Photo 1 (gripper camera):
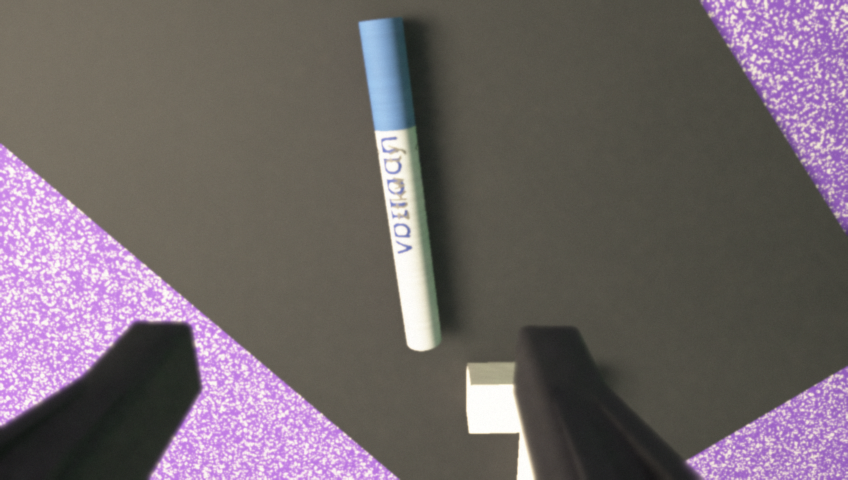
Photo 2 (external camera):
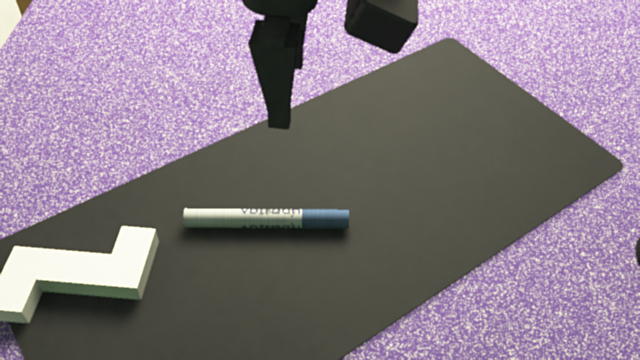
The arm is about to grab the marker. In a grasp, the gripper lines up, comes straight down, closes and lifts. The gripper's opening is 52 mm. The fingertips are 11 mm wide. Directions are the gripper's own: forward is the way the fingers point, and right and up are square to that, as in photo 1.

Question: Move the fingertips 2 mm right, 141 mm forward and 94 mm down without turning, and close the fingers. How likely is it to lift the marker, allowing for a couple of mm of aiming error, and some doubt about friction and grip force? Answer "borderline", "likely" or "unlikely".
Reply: unlikely
